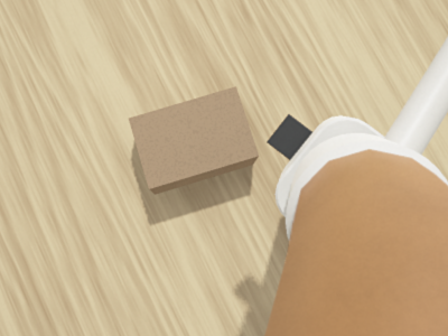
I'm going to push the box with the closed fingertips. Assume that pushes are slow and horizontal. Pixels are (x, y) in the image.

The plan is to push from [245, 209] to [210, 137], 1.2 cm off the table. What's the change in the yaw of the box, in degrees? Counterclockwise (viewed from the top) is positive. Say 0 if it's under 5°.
30
